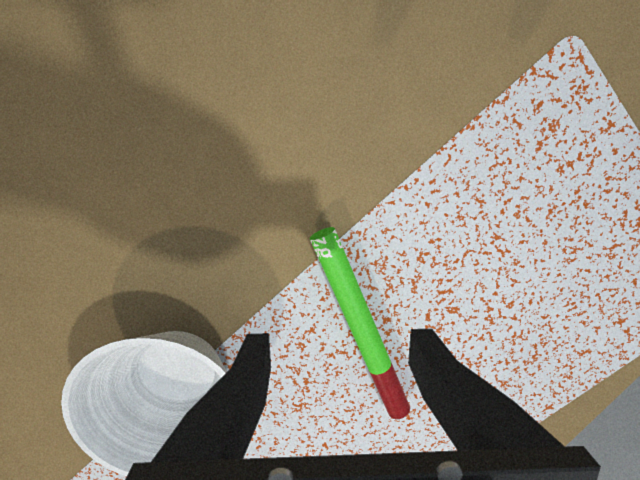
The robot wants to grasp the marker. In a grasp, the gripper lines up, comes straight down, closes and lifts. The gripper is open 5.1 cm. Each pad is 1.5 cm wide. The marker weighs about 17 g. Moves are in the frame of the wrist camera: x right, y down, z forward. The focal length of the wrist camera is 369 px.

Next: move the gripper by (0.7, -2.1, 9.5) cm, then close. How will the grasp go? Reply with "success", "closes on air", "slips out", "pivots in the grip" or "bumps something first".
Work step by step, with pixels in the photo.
Open fingertips: (301, 272) and (383, 270)
Their height above the table: 0.2 cm
Way in: clear.
The fingers overlap it by 1.4 cm from their tips.
Width at the pads: 2.1 cm
Once gripped, the pads press on it head-on.
Weight: about 17 g
Center of mass: (364, 329), 4.2 cm horizontally from the middle of where it's gripped
The pads can hold that.
Answer: success

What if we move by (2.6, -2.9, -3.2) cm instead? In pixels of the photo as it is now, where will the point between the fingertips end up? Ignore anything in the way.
(438, 280)

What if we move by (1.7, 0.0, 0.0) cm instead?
(385, 348)

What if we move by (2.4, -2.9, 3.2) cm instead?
(388, 264)

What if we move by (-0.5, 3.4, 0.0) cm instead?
(326, 441)

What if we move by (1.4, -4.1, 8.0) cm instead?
(357, 238)

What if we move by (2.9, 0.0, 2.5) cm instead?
(404, 331)

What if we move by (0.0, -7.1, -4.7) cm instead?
(350, 107)
